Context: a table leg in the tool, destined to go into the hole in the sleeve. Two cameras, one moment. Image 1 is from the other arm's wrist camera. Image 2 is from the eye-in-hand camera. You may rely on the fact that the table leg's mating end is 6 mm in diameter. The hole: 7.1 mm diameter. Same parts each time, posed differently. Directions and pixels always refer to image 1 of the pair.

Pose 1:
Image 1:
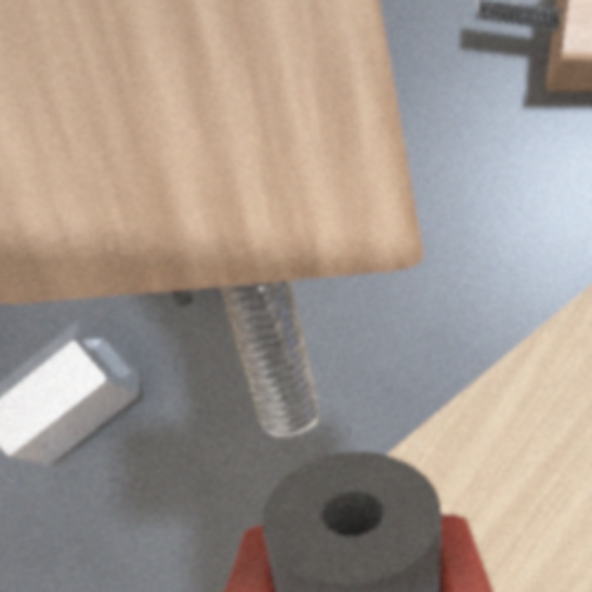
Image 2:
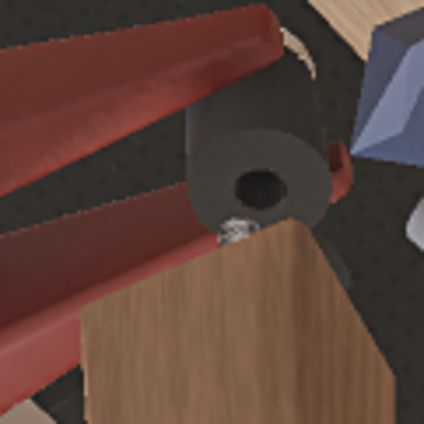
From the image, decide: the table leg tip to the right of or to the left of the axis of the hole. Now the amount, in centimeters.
left, 0.54 cm
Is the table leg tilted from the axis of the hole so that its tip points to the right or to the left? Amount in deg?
right, 4°
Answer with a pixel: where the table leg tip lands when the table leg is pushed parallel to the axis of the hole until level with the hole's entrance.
(306,520)

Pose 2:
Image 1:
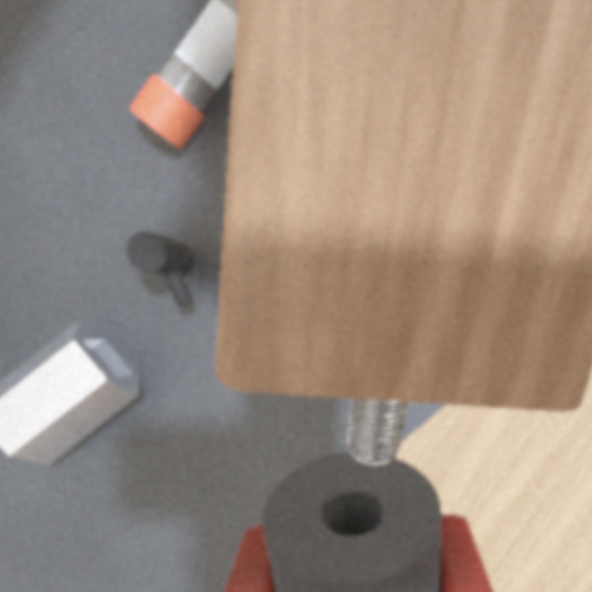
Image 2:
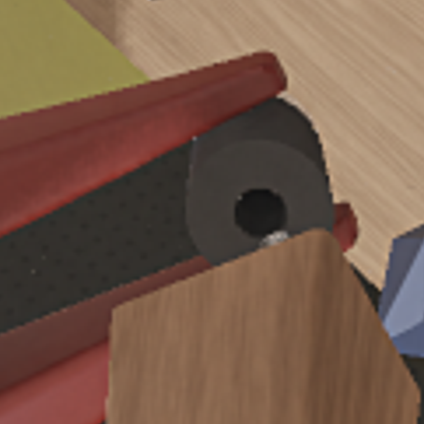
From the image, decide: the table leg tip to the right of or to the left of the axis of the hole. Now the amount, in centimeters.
right, 0.27 cm
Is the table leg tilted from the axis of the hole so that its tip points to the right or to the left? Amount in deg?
left, 8°
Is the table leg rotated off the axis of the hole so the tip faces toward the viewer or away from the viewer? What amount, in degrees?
away, 10°
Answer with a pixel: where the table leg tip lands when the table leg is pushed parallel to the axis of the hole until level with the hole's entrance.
(376,501)

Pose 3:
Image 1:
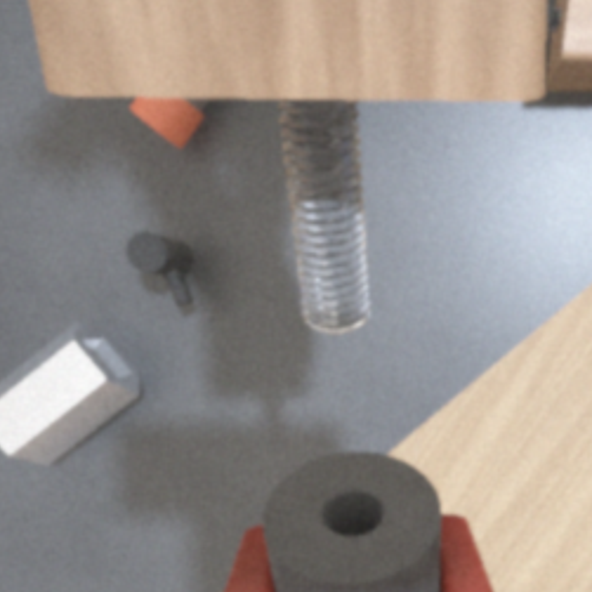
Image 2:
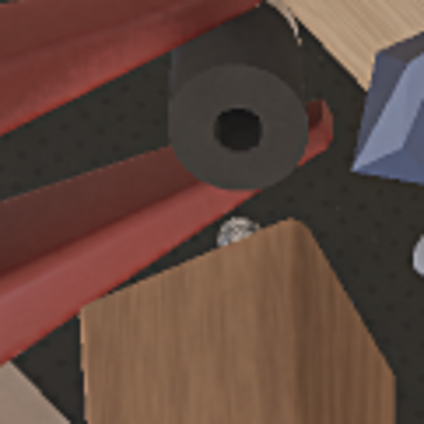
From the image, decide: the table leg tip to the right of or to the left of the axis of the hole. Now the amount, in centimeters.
0.00 cm
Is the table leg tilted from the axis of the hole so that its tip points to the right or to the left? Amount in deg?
0°
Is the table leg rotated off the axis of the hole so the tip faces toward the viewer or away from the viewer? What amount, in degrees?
0°
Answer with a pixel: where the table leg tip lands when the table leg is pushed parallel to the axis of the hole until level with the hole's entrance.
(353,511)

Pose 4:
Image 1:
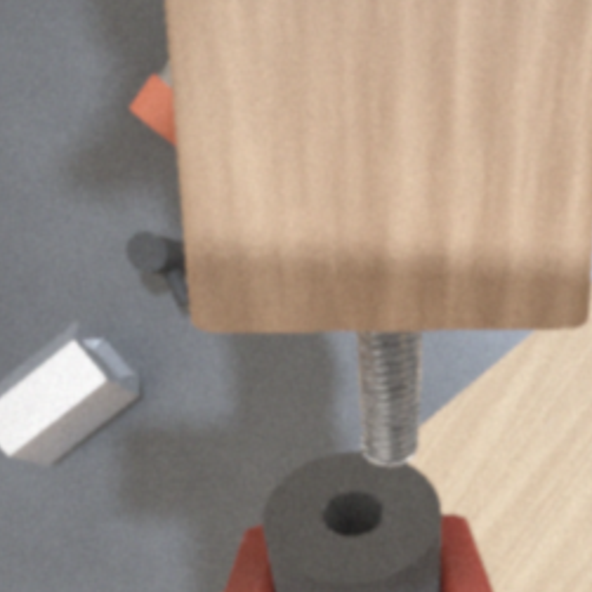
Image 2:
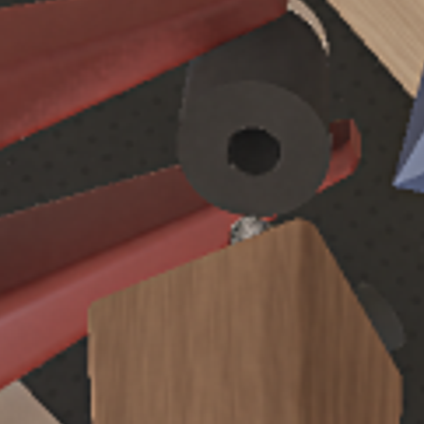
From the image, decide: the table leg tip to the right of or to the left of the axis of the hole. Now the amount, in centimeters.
right, 0.44 cm
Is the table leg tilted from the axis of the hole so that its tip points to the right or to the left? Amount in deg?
left, 1°
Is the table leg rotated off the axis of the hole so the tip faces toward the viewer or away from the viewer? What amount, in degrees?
toward, 2°
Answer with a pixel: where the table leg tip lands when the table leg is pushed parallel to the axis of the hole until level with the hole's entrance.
(392,523)

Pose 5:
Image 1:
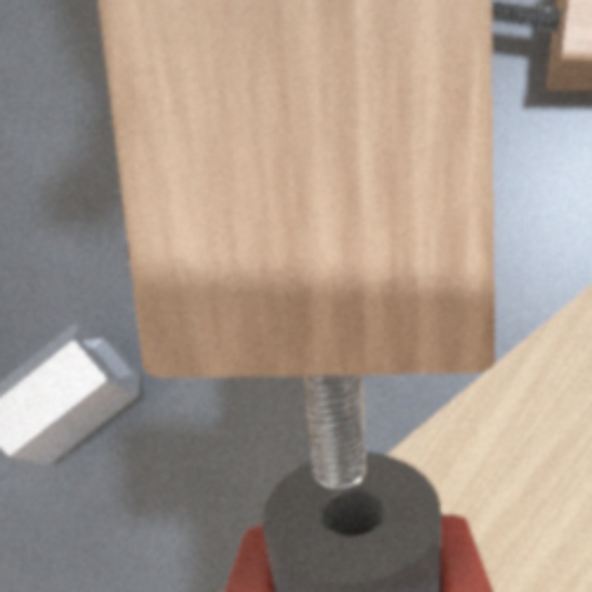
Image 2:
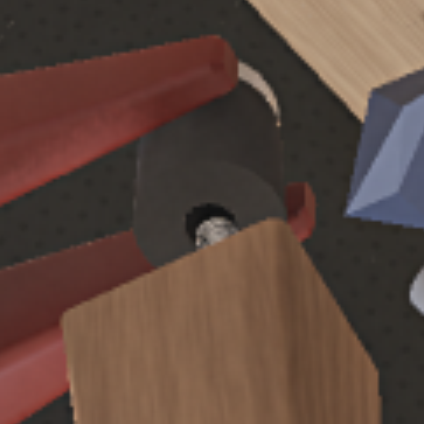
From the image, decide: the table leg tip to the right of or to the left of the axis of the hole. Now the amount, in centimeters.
left, 0.11 cm
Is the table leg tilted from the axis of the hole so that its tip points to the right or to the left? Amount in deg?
left, 1°
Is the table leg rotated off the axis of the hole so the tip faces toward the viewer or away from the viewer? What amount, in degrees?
toward, 3°
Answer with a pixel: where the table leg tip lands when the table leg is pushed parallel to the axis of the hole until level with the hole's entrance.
(342,500)
